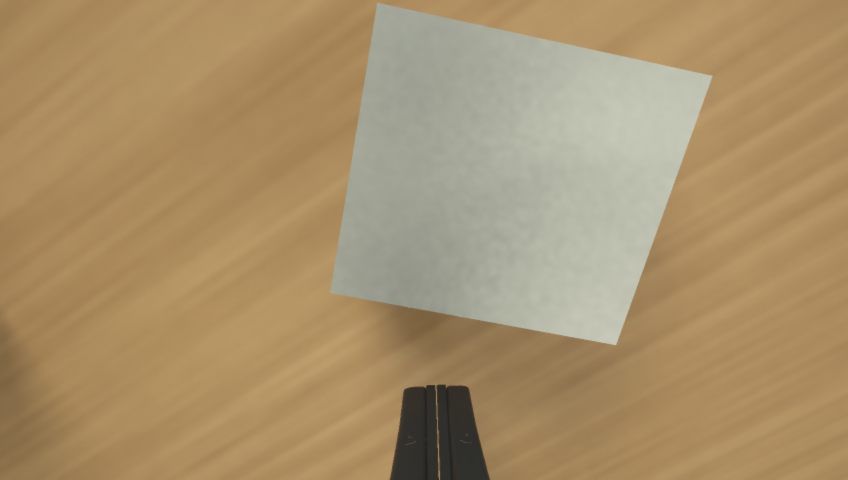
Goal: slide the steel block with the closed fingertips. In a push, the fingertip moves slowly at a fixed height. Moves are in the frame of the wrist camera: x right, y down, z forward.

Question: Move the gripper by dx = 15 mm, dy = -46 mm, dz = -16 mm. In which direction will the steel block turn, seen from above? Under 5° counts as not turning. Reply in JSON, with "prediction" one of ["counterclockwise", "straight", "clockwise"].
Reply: {"prediction": "counterclockwise"}
